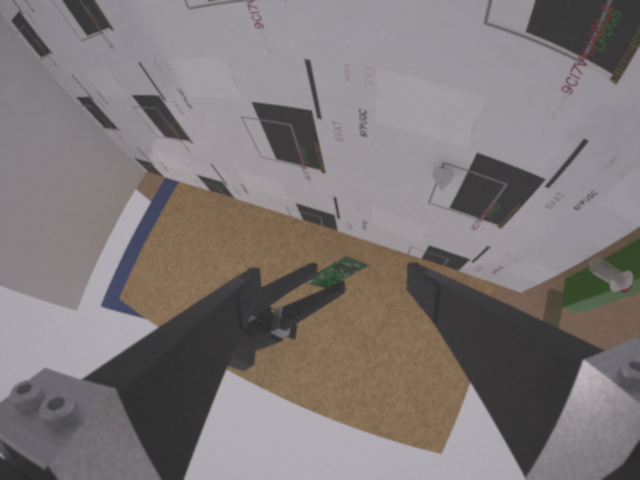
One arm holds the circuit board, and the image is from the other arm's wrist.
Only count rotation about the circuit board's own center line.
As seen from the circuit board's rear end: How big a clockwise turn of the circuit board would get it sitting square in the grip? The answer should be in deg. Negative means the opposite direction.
-16.3
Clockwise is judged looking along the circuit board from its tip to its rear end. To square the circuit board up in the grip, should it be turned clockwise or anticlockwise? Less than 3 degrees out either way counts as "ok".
Clockwise
